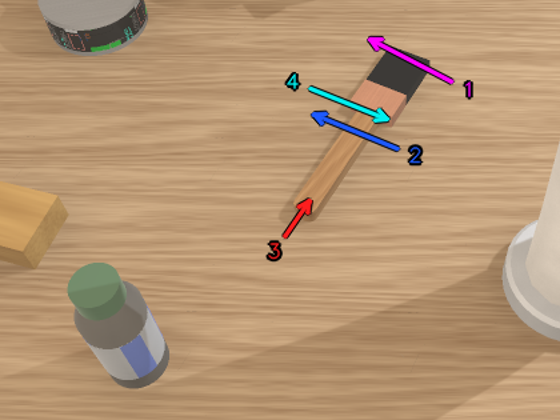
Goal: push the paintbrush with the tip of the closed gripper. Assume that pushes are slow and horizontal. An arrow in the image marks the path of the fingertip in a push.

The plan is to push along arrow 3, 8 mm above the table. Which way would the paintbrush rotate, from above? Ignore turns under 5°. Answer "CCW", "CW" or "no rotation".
no rotation
